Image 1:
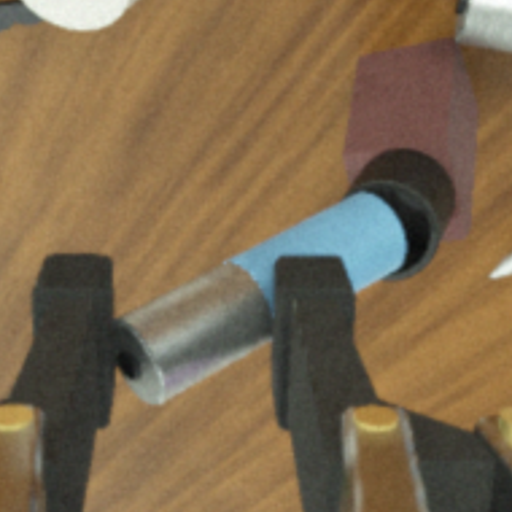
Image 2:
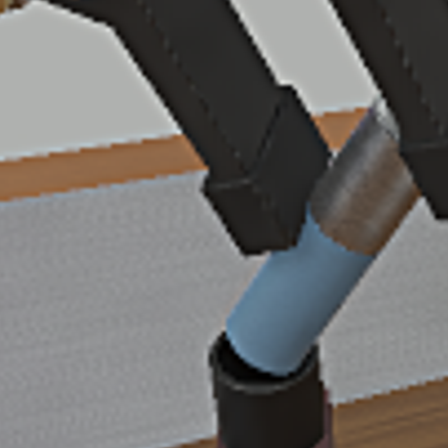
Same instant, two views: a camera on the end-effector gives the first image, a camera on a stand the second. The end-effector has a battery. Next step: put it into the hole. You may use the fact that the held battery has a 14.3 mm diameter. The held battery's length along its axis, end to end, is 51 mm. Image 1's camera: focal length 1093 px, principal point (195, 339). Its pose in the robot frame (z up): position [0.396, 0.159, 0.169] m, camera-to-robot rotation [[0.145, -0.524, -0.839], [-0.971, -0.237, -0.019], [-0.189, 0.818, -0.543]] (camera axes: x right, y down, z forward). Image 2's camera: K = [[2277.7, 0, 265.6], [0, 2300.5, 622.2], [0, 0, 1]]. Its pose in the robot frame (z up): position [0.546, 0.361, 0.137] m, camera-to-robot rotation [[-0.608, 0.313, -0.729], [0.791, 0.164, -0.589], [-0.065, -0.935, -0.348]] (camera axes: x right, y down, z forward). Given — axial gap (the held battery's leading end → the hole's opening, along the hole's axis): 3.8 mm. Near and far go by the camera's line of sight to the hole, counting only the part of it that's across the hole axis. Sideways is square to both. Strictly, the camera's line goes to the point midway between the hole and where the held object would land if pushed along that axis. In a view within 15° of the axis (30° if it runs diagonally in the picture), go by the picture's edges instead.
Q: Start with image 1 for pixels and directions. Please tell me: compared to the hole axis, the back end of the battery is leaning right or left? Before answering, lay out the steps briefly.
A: Tip at (375, 231)
50 mm back along its center line: (133, 363)
If it were straight, that would be at (290, 379)
The difference has a component of 153.4 px left
At about 7.17 px/mm, that's 153.4 / 7.17 = 21.4 mm
Its back end leans asin(21.4 / 50) = 25° that way, so its tip points right
Final answer: left
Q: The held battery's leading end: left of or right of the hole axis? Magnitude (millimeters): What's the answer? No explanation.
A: 1.4 mm left
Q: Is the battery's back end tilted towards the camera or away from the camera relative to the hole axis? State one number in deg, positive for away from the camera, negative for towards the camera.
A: 22
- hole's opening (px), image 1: (384, 232)
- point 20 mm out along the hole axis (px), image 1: (356, 282)
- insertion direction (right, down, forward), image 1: [0.36, -0.47, 0.81]
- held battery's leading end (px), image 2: (262, 341)
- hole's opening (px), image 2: (263, 352)
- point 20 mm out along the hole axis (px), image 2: (251, 257)
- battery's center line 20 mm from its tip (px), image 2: (320, 259)
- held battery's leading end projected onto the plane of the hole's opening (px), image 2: (264, 359)
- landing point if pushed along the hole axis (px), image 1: (380, 223)
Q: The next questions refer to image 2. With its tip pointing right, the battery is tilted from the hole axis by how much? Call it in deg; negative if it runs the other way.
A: -33
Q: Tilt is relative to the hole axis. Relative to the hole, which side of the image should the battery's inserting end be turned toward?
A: Right
